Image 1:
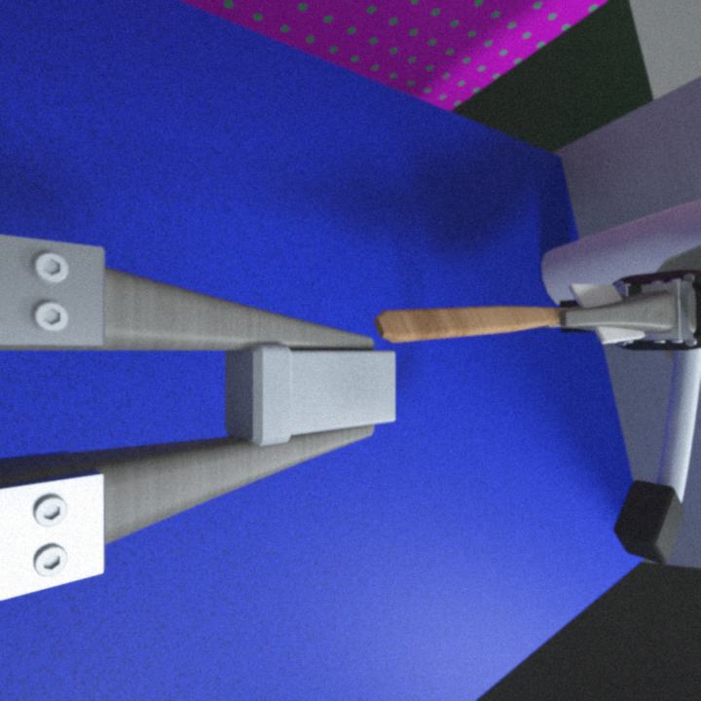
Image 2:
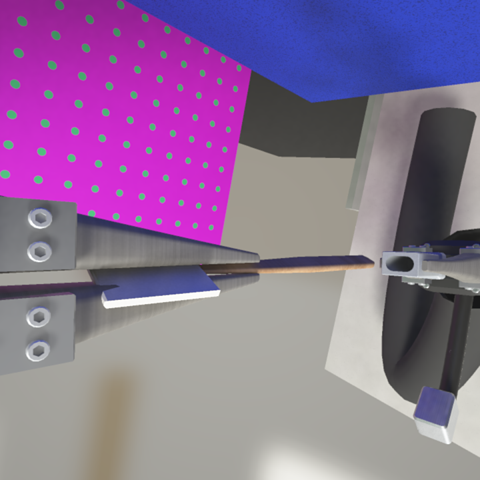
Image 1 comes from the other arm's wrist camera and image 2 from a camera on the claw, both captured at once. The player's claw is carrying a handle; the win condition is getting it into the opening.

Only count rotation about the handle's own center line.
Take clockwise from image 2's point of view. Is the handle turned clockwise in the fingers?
yes

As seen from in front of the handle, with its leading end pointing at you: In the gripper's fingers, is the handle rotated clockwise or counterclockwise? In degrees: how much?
counterclockwise, 29 degrees

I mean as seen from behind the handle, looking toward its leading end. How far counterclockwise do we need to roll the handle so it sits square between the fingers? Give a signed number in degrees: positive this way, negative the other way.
29

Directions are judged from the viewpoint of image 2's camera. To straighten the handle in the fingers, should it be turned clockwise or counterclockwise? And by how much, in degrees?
counterclockwise, 29 degrees
